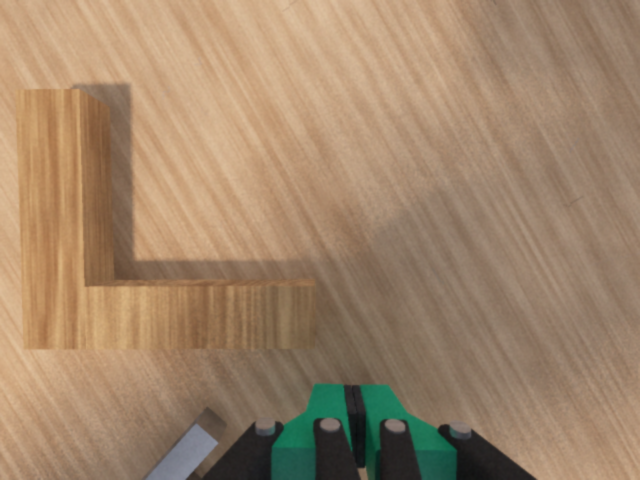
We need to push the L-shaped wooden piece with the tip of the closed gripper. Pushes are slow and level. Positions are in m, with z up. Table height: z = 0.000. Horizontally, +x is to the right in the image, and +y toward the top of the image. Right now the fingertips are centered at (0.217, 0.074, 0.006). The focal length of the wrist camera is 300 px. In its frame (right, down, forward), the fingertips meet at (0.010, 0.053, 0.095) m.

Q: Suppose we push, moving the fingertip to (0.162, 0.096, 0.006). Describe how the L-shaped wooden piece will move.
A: It slides along with almost no turn.
